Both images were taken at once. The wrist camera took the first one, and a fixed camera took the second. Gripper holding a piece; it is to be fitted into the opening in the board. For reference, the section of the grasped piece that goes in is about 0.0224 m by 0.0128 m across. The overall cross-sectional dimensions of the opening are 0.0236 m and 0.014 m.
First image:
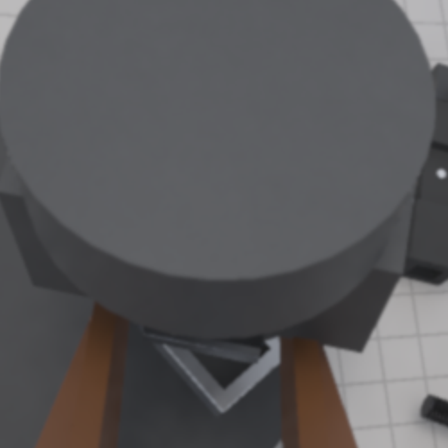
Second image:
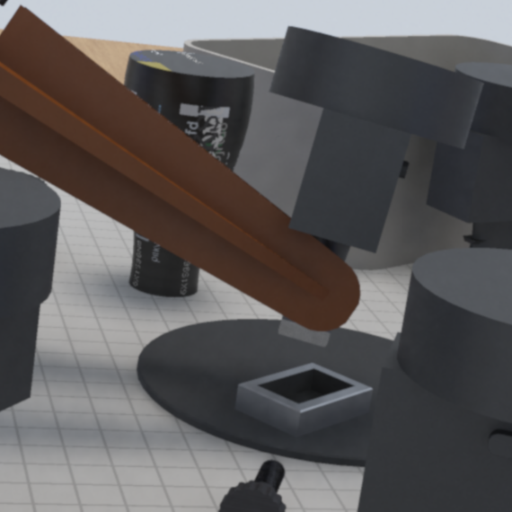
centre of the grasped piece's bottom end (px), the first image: (208, 324)
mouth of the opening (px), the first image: (211, 327)
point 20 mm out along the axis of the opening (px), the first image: (229, 304)
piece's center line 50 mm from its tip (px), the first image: (214, 192)
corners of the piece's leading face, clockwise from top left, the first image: (162, 286), (266, 308), (254, 363), (148, 341)
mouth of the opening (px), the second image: (306, 385)
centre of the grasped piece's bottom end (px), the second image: (303, 334)
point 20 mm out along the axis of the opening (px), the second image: (318, 313)
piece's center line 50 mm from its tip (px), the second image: (358, 148)
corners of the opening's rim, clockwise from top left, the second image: (256, 385), (314, 368), (355, 385), (298, 403)
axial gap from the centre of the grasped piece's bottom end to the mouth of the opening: 12.8 mm
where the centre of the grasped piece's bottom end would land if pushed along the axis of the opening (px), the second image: (295, 380)
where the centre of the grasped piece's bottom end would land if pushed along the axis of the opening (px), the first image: (197, 338)
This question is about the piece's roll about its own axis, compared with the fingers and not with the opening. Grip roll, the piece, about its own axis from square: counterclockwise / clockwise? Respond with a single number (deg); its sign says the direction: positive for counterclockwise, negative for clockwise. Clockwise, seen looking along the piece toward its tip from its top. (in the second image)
-10
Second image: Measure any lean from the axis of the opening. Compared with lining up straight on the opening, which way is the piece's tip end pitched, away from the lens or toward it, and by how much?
Toward the lens, 11°
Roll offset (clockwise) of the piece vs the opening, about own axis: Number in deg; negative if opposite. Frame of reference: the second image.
-35
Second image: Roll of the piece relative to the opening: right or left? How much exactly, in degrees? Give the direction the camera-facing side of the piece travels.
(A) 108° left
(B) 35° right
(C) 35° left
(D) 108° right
B
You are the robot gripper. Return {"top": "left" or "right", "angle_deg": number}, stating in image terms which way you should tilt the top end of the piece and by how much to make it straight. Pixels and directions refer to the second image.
{"top": "left", "angle_deg": 7}
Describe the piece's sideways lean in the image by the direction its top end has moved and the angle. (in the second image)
Right, 7°
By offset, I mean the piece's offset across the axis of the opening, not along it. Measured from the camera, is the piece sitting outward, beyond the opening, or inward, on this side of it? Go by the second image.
Outward
